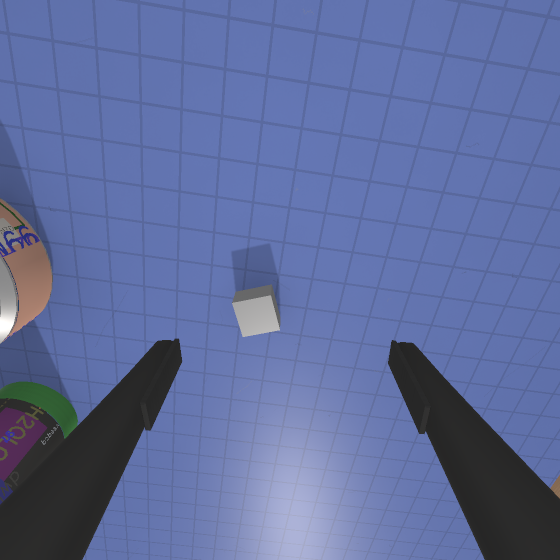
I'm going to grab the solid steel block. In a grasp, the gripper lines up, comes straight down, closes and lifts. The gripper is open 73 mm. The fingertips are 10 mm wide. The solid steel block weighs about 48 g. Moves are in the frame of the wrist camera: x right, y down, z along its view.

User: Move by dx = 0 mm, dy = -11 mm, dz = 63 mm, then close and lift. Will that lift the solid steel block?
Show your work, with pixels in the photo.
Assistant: Open fingertips: [214, 305] and [350, 306]
Their height above the table: 9 mm
Way in: clear.
The fingers overlap it by 4 mm from their tips.
Width at the pads: 21 mm
Once gripped, the pads press on it head-on.
Weight: about 48 g
Center of mass: [257, 310], 5 mm horizontally from the middle of where it's gripped
The pads can hold that.
Answer: Yes

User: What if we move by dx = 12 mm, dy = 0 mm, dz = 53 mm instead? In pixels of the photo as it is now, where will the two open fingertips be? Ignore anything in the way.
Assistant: [234, 328] and [378, 329]

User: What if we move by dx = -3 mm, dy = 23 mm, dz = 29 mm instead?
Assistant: [193, 388] and [359, 390]

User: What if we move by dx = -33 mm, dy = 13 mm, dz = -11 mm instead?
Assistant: [67, 398] and [296, 401]

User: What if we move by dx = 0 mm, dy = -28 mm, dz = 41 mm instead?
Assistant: [206, 272] and [361, 273]

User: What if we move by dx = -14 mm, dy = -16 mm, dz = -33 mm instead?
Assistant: [85, 315] and [374, 317]

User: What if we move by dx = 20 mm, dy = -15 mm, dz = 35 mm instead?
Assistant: [247, 301] and [408, 302]

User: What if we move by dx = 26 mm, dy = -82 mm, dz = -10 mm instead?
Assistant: [251, 101] and [479, 100]

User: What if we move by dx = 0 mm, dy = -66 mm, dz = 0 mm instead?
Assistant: [181, 161] and [389, 161]
